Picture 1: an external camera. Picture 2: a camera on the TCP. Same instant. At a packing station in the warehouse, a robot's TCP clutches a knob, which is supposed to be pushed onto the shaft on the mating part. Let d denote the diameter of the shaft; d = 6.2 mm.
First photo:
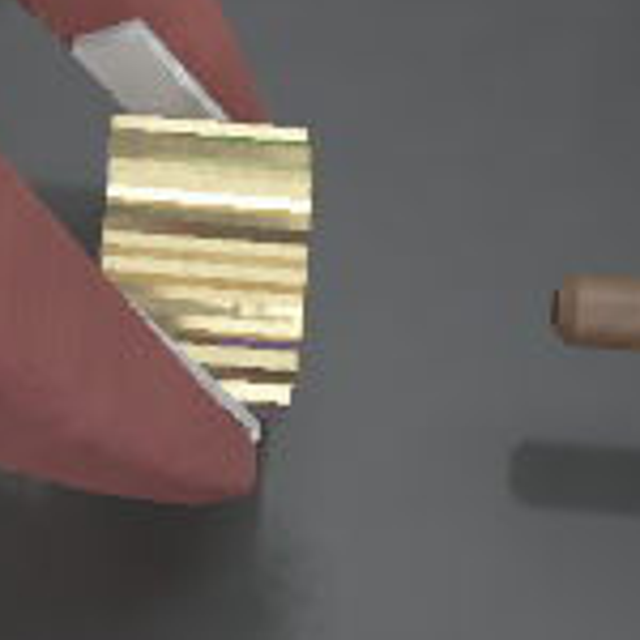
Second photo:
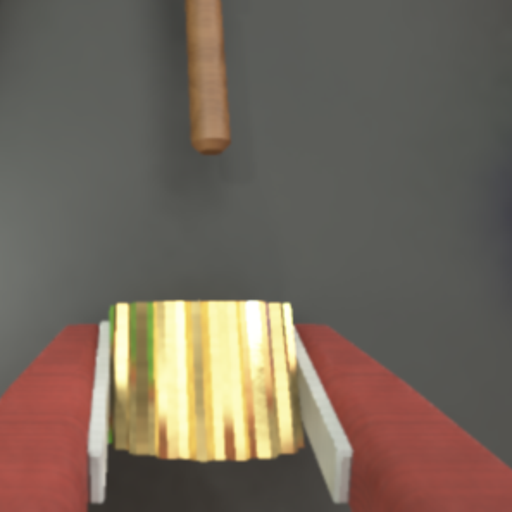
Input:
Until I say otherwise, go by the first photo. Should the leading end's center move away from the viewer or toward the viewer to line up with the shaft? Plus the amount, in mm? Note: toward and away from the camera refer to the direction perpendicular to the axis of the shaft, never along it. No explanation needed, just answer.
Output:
toward, 3 mm
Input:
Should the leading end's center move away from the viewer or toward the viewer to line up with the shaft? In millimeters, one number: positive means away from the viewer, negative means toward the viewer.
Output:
-3
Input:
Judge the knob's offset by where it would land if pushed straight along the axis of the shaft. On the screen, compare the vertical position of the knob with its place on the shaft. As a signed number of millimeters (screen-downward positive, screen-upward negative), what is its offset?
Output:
-1 mm
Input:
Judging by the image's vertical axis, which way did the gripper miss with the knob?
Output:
Up
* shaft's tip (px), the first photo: (555, 308)
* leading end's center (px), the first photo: (292, 273)
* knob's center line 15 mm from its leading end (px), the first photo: (119, 260)
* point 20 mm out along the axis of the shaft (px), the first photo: (320, 290)
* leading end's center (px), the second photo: (198, 306)
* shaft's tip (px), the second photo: (211, 152)
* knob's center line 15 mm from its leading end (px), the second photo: (203, 427)
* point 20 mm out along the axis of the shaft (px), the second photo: (218, 288)
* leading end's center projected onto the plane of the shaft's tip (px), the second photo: (192, 156)
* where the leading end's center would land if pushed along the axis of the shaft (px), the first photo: (548, 293)
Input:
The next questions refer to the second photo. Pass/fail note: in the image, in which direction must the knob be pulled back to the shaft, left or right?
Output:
Right
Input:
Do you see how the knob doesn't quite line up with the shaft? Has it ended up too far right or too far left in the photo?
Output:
It's ended up too far left.
